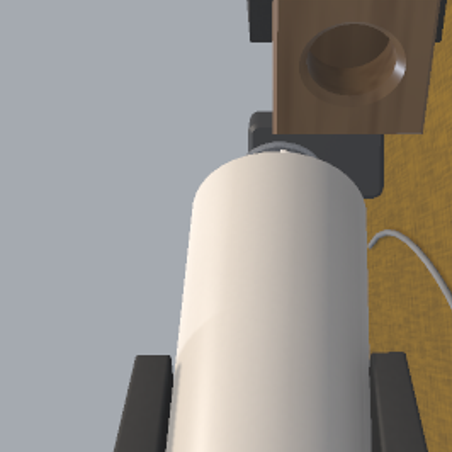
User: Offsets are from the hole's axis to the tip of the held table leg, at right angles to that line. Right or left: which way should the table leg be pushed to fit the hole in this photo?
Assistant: It should be pushed to the right.

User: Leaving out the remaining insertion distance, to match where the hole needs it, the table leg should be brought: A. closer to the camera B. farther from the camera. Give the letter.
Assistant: A

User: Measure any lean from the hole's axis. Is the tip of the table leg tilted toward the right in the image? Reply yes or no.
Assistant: yes
